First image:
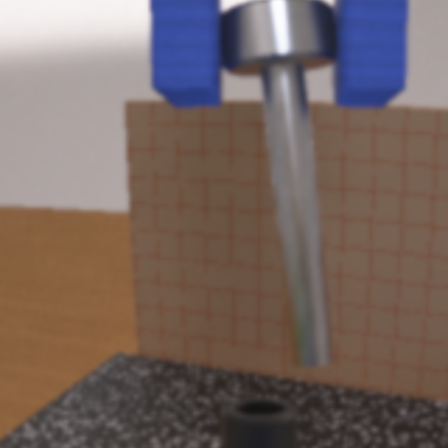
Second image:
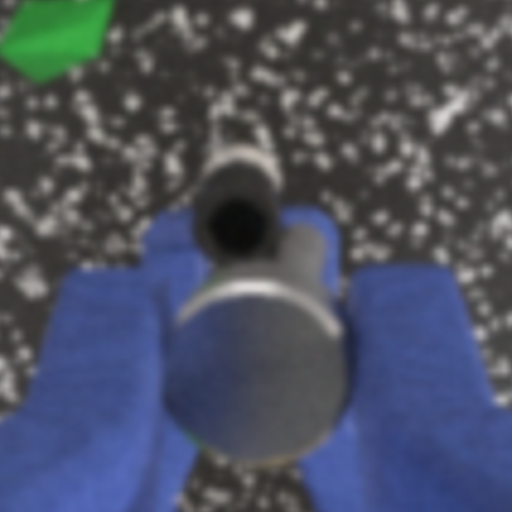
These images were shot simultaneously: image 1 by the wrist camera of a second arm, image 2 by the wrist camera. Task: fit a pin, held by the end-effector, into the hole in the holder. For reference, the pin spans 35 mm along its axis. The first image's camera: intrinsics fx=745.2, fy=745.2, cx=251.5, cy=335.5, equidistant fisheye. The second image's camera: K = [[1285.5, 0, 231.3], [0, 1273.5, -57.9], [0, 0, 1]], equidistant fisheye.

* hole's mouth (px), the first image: [260, 407]
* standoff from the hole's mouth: 5 mm
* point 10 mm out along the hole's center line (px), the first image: [259, 312]
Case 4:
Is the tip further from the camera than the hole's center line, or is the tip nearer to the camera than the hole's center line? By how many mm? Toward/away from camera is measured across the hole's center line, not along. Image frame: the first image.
0 mm
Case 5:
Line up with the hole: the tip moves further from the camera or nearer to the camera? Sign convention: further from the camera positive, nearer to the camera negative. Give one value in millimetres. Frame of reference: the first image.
0
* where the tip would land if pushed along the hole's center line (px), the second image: [298, 235]
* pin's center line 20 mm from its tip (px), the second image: [278, 309]
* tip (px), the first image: [312, 361]
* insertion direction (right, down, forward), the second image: [0.02, 0.01, 1.00]
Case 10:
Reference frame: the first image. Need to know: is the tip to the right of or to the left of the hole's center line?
right
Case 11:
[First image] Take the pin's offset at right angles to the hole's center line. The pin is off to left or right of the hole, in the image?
Right
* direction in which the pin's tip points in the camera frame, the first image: [0.11, 0.97, 0.20]
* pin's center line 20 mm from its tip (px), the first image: [292, 161]
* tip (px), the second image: [300, 248]
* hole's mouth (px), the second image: [237, 228]
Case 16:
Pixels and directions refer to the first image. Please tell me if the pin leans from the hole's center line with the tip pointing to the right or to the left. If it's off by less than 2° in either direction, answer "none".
right
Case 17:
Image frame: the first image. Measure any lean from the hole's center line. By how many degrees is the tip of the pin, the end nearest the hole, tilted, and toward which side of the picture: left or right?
6.1° to the right
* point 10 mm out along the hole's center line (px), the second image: [235, 255]
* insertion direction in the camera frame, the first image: [0.00, 0.98, 0.22]
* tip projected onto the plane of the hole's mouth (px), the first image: [311, 409]
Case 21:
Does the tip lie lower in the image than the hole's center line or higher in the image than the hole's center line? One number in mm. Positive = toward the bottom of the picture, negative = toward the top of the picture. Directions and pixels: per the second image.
+1
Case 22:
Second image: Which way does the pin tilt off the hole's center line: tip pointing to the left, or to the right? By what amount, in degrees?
6.1° right
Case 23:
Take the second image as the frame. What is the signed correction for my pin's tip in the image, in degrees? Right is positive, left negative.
-6.1°
